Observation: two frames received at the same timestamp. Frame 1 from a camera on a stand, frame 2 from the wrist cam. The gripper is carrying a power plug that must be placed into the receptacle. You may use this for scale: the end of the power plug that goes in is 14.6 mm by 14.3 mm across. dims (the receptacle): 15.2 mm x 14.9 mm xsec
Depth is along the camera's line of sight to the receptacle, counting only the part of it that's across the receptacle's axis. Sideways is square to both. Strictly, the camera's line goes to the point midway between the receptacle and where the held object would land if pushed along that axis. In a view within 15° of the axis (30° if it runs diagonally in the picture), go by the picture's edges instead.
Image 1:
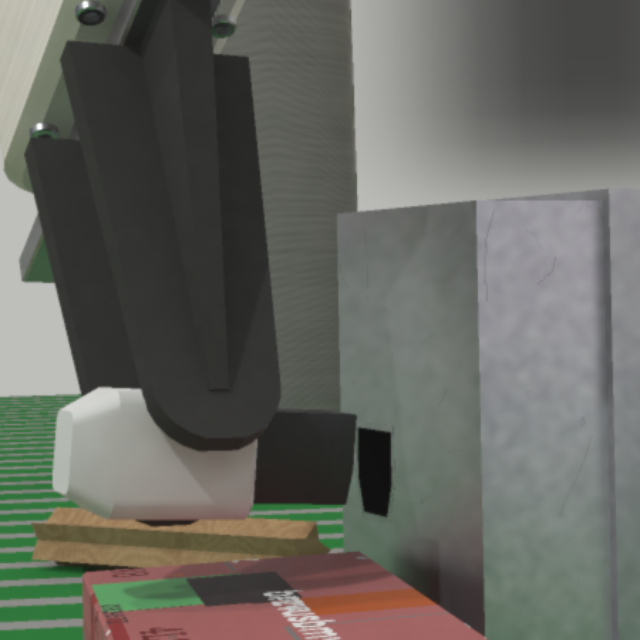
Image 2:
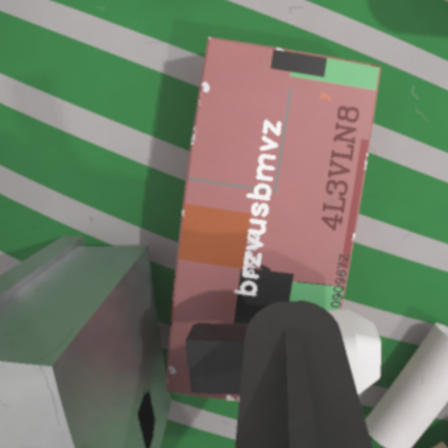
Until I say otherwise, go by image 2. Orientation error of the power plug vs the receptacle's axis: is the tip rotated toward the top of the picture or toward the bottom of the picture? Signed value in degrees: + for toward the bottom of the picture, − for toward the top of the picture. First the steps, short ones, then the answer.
Tip at [193, 353]
30 mm back along its center line: [318, 353]
If it were straight, that would be at [317, 345]
The difference has a component of 8.7 px toward the bottom of the picture
At about 4.02 px/mm, that's 8.7 / 4.02 = 2.2 mm
Its rear end leans asin(2.2 / 30) = 4° that way, so its tip points toward the top of the picture
So: -4
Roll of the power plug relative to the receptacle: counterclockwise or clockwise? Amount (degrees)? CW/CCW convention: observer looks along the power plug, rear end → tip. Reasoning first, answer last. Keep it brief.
Across its tip, its midline runs from [191, 326] to [196, 377]
Matched to the receptacle, that would run from [191, 326] to [196, 377]
So it's rolled about 0°
So: 0 degrees
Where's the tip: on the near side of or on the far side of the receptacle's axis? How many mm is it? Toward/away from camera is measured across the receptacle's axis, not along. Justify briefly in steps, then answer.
Image 2: tip at [193, 353], receptacle at [147, 419]
Image 1: tip at [338, 456], receptacle at [374, 472]
Let g be the gap along the axis, d the offset away from image 2's camera, and s the offset downward in image 2
s ≈ -17.9 mm
In image 2 it looks 11.7 mm out along the axis: 0.97 g + 0.24 d + 0.02 s = 11.7
In image 1 it looks -2.9 mm across the axis (down is positive): 0.79 d - 0.62 s = -2.9
Solving: g = 16.8 mm, d = -17.7 mm
So: 17.7 mm to the near side
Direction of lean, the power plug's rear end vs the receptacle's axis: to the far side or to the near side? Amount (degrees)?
4 degrees to the near side
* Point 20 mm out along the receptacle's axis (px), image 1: [267, 481]
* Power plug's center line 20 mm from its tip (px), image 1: [217, 454]
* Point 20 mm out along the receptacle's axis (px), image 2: [219, 419]
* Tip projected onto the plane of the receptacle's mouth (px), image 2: [127, 353]
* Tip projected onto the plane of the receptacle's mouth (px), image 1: [432, 449]
